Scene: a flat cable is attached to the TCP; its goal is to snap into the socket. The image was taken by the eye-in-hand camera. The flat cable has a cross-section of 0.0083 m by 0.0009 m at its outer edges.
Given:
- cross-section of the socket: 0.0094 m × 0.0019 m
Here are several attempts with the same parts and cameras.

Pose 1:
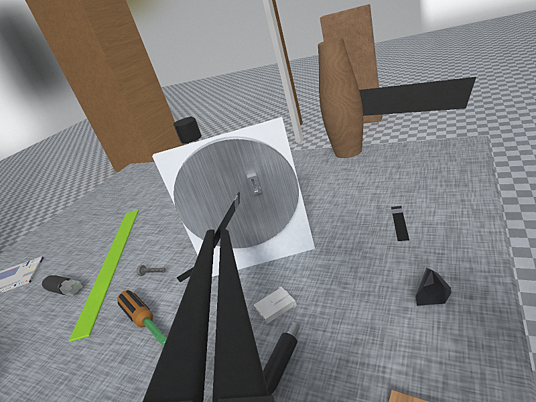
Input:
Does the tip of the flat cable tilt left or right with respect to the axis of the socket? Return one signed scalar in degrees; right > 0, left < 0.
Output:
19
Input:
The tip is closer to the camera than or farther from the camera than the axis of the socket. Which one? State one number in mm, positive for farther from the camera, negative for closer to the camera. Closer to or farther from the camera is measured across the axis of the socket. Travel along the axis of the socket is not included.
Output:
1.6
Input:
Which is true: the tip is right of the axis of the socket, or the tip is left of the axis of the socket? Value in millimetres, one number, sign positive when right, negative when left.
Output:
-10.7
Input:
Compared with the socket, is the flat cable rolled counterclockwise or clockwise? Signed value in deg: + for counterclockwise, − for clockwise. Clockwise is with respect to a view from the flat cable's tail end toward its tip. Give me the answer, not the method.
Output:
-17
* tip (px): (239, 197)
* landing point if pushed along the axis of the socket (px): (238, 188)

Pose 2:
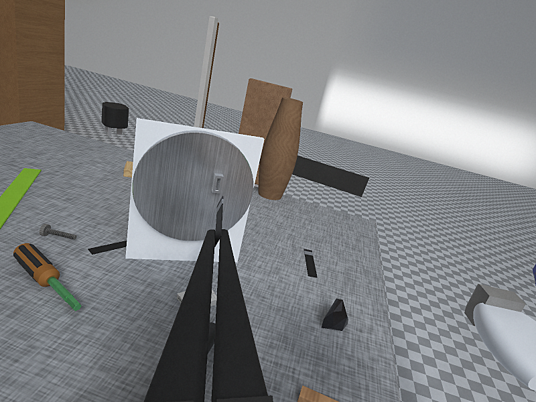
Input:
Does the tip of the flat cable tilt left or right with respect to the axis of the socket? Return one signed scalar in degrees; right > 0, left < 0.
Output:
10
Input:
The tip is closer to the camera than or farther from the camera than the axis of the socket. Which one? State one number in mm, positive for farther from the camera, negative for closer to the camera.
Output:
-1.1
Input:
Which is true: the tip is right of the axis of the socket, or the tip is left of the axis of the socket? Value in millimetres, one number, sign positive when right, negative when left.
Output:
-2.4
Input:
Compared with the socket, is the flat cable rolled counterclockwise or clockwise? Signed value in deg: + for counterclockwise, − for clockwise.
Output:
-15
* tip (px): (220, 201)
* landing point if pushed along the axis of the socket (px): (214, 184)

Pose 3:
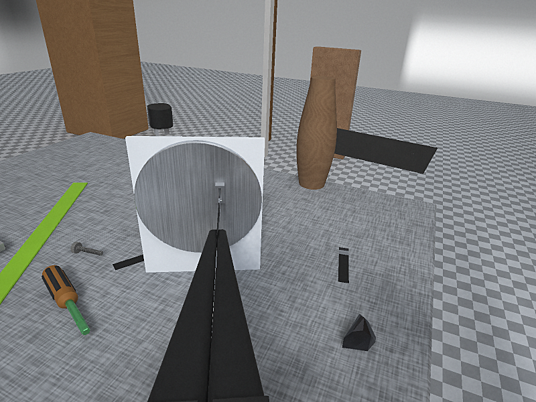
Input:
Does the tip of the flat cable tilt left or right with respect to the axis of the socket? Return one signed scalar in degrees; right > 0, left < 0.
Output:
0
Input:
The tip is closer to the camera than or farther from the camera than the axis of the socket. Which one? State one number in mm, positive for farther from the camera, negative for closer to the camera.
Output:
0.0
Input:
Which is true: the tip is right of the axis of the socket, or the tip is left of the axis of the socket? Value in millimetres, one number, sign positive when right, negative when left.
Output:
0.0
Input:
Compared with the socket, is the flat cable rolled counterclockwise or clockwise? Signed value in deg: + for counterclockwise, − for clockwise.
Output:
0
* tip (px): (219, 201)
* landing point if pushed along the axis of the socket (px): (219, 194)

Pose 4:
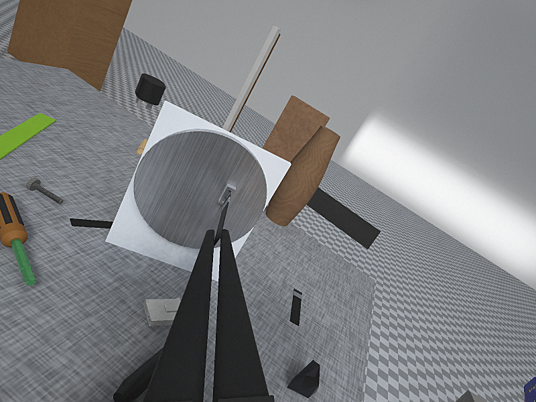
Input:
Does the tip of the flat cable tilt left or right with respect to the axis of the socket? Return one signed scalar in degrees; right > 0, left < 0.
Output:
8
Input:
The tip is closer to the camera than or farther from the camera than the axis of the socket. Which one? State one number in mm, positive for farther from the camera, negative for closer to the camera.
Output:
0.1
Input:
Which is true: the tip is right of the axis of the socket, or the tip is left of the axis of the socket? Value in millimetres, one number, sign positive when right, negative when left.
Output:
0.2
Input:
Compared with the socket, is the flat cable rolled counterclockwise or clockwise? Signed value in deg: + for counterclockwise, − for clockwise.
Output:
-3
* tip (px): (227, 198)
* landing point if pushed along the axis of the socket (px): (227, 196)
